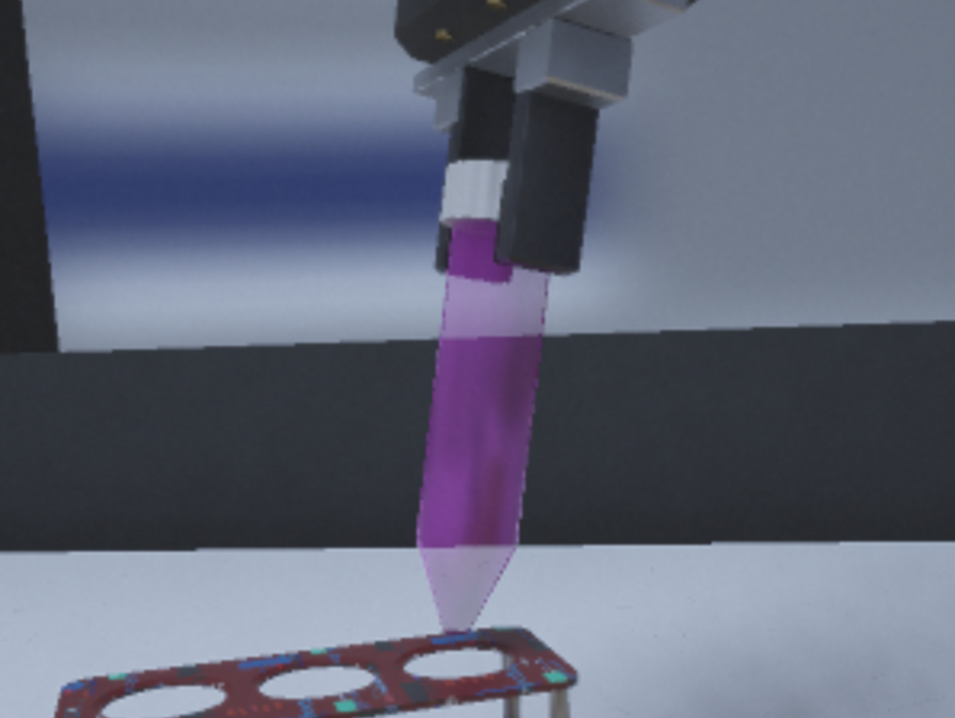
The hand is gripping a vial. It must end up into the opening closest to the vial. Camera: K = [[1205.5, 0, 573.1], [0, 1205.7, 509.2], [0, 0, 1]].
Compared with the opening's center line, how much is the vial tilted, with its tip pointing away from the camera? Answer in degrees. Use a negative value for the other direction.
-5
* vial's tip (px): (455, 632)
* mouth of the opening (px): (459, 658)
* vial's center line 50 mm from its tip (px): (478, 444)
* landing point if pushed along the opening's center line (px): (456, 656)
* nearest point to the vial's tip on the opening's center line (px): (457, 634)
